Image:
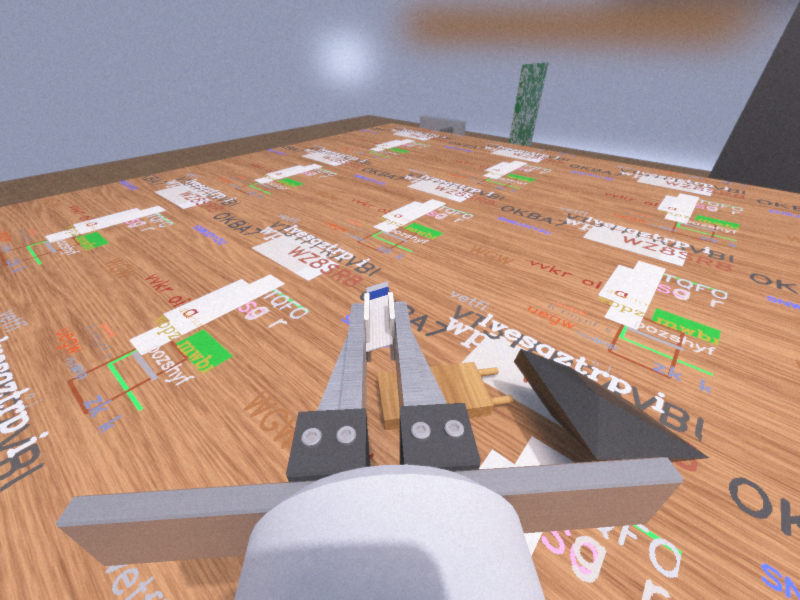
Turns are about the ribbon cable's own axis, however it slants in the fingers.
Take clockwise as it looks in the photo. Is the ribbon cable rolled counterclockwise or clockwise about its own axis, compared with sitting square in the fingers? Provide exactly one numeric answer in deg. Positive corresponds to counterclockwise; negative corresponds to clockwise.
18

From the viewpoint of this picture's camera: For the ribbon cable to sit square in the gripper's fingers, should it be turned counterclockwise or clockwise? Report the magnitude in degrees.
clockwise, 18°

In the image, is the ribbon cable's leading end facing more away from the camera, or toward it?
away
